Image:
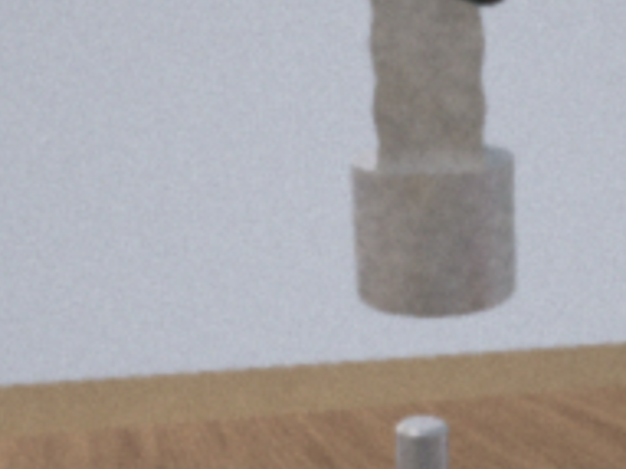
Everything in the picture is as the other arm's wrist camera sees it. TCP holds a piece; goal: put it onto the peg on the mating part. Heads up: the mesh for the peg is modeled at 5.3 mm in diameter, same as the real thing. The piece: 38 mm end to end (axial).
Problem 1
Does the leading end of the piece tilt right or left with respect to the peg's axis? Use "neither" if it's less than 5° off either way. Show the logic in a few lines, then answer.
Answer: Leading end at (436, 291)
20 mm back along its center line: (429, 87)
If it were straight, that would be at (436, 85)
The difference has a component of 7.1 px left
At about 10.58 px/mm, that's 7.1 / 10.58 = 0.7 mm
Its tail end leans asin(0.7 / 20) = 2° that way, so its leading end points right
Answer: neither

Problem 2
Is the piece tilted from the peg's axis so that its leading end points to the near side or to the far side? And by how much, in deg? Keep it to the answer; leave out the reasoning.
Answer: 9° to the far side

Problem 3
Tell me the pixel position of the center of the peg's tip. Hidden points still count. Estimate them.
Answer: (422, 422)

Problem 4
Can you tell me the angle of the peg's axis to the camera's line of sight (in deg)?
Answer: 73

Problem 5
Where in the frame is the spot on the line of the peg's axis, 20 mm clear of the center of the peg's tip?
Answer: (422, 221)

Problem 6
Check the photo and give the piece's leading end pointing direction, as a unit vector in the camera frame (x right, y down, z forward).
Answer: [0.03, 0.97, 0.26]

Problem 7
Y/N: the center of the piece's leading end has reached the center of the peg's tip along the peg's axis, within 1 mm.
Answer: No
